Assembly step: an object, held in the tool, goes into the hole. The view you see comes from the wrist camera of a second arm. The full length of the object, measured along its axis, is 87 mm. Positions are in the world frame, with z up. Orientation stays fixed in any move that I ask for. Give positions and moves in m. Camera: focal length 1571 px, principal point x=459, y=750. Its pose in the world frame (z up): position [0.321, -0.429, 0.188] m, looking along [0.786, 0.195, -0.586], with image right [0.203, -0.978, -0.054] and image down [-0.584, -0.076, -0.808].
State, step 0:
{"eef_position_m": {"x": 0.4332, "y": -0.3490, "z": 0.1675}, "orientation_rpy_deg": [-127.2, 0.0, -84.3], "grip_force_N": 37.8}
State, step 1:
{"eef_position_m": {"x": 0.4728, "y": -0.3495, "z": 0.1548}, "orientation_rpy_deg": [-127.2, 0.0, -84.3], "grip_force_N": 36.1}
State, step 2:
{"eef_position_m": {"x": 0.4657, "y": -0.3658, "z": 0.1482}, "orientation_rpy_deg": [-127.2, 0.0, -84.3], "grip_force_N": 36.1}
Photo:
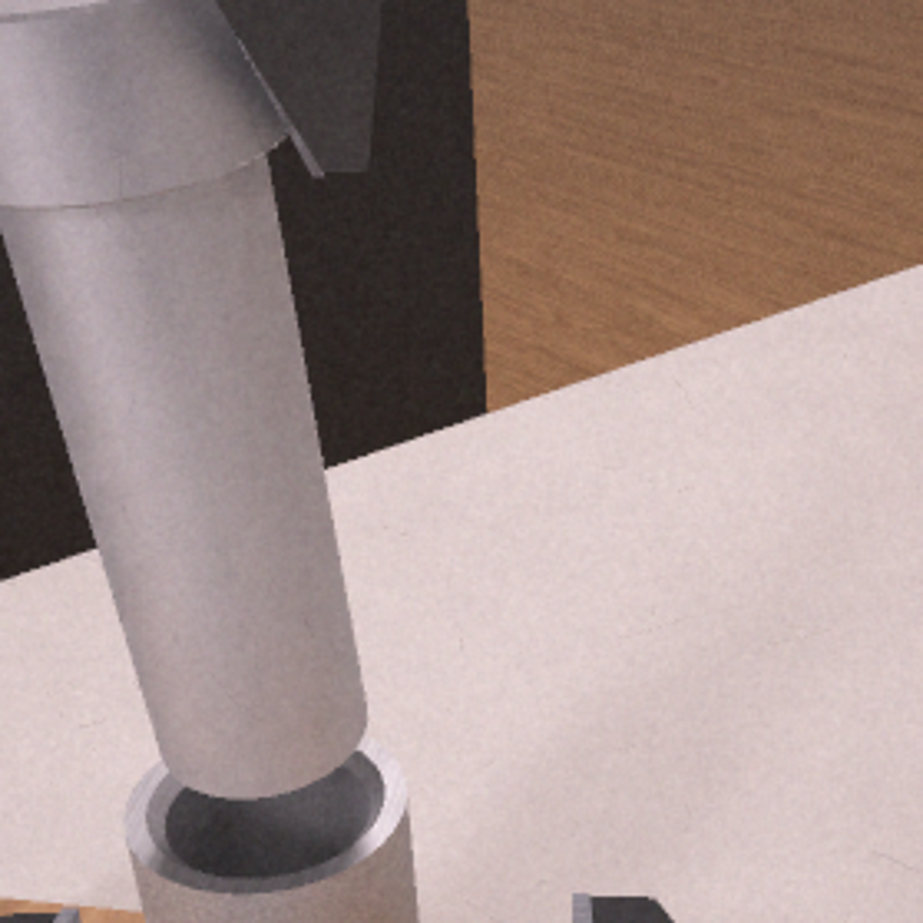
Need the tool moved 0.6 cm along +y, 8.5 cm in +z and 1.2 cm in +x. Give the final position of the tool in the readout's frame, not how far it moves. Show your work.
Now at {"x": 0.4657, "y": -0.3658, "z": 0.1482}
Move by {"x": 0.0120, "y": 0.0060, "z": 0.0850}
x: 0.4657 + 0.0120 = 0.4777
y: -0.3658 + 0.0060 = -0.3598
z: 0.1482 + 0.0850 = 0.2332
=> {"x": 0.4777, "y": -0.3598, "z": 0.2332}
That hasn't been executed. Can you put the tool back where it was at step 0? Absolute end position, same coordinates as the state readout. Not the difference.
{"x": 0.4332, "y": -0.3490, "z": 0.1675}
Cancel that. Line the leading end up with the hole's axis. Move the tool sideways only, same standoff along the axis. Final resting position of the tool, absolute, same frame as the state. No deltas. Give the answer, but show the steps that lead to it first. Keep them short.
Now at {"x": 0.4657, "y": -0.3658, "z": 0.1482}
Move by {"x": -0.0001, "y": 0.0012, "z": 0.0000}
x: 0.4657 - 0.0001 = 0.4656
y: -0.3658 + 0.0012 = -0.3646
z: 0.1482 + 0.0000 = 0.1482
=> {"x": 0.4656, "y": -0.3646, "z": 0.1482}
